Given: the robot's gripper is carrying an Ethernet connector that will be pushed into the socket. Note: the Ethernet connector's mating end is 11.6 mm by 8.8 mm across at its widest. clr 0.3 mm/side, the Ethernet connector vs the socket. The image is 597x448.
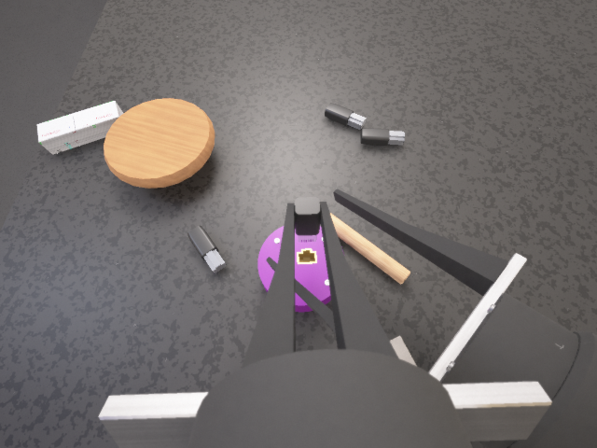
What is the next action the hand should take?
It's lined up and straight, so guide it straight in.
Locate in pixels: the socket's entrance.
(306, 257)
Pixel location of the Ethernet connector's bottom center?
(307, 237)
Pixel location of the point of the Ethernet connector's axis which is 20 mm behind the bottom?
(307, 223)
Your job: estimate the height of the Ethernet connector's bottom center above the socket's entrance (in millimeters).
36.8
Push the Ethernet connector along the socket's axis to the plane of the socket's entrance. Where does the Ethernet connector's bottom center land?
(306, 257)
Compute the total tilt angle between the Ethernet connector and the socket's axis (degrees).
0.4
